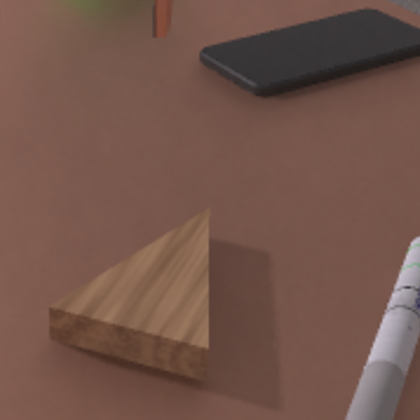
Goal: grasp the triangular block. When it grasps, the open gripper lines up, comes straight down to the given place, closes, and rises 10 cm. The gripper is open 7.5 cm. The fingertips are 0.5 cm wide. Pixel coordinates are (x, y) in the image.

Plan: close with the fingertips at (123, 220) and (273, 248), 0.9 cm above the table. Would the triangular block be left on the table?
No
